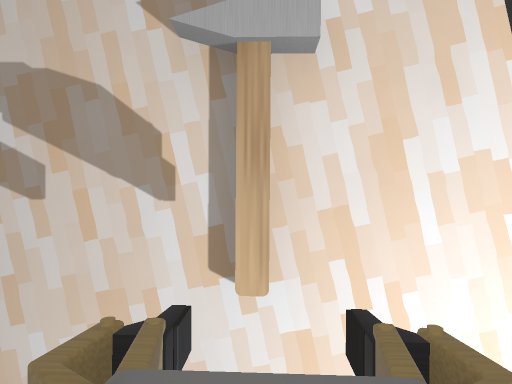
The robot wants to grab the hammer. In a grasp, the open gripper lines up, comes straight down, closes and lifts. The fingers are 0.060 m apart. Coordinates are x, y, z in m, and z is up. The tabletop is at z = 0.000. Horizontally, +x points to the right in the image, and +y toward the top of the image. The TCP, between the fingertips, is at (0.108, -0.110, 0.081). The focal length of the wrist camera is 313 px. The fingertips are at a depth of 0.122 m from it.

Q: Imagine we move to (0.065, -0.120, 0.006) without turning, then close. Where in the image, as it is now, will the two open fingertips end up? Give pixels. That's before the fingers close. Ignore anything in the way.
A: (154, 290) and (248, 292)

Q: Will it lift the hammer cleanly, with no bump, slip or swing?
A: No
